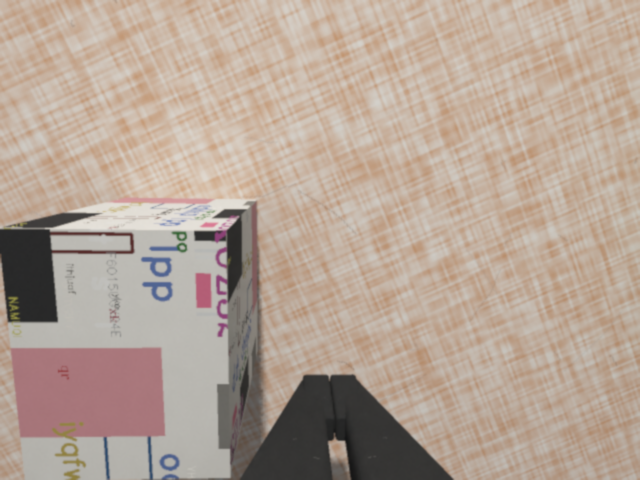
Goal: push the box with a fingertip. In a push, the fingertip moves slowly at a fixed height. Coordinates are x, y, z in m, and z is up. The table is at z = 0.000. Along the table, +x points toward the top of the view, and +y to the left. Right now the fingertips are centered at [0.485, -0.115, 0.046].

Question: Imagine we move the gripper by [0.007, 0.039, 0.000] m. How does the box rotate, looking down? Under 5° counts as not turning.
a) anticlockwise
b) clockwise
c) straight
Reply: b

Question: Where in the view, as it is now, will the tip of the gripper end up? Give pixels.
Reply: [201, 365]

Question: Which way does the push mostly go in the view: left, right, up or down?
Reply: left
